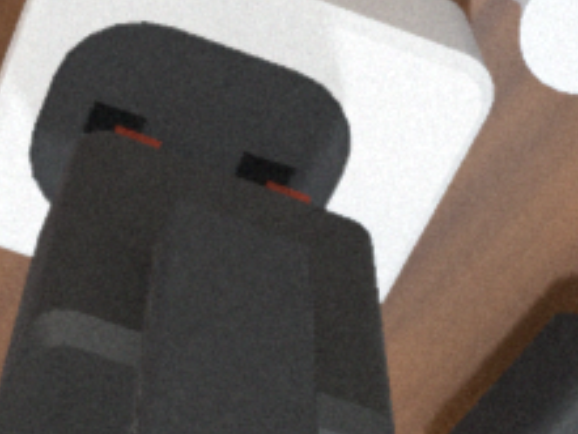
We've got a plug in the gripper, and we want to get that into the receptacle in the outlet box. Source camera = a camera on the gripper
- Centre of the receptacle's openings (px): [189, 152]
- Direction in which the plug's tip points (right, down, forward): [-0.01, -0.41, 0.91]
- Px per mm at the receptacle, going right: 7.2
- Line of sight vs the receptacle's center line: 31.0 degrees
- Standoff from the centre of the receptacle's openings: 2.9 mm
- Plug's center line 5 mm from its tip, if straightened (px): [209, 191]
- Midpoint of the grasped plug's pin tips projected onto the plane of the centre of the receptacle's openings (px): [209, 160]
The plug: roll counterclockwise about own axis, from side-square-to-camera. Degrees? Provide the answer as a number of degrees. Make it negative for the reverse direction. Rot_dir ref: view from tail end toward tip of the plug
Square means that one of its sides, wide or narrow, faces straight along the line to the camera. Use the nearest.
-17.9
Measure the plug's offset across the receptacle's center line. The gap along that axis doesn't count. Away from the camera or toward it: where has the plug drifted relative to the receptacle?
Away from it
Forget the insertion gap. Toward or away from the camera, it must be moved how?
Toward the camera
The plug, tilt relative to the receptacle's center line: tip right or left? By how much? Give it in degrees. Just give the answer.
Right, 2.7 degrees
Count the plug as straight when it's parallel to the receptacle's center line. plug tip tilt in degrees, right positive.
2.7
